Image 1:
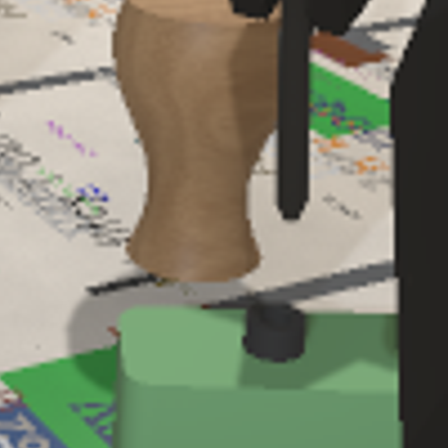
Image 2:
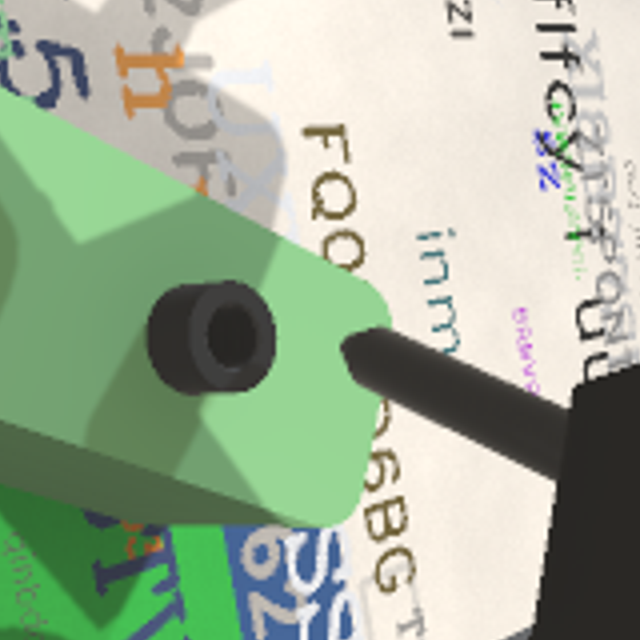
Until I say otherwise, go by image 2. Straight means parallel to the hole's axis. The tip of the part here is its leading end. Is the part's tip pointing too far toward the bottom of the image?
No
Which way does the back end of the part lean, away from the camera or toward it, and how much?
Toward the camera, 8 degrees.
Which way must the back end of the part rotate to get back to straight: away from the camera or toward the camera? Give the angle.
Away from the camera, 8°
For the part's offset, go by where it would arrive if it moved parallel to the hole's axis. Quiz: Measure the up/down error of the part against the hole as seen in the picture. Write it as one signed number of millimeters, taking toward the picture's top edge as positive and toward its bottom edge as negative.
-1.8 mm
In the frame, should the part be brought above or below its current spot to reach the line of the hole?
Above
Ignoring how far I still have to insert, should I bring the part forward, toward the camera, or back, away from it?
I should bring it back.
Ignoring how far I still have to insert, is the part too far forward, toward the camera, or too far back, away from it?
It's too far forward.
